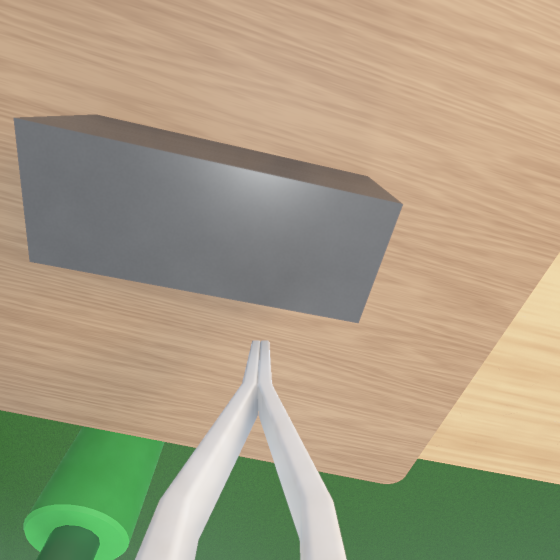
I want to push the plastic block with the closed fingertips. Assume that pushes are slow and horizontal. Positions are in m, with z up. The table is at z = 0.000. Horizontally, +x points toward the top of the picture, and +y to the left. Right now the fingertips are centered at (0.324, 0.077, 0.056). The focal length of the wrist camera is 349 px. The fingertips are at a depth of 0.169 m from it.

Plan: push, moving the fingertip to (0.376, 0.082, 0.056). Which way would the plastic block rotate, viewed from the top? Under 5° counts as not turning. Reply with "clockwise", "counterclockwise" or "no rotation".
counterclockwise

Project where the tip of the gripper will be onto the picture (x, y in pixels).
(246, 257)

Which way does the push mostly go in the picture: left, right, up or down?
up

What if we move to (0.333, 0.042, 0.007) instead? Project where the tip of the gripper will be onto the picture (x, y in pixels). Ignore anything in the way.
(324, 293)

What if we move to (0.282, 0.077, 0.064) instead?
(262, 431)
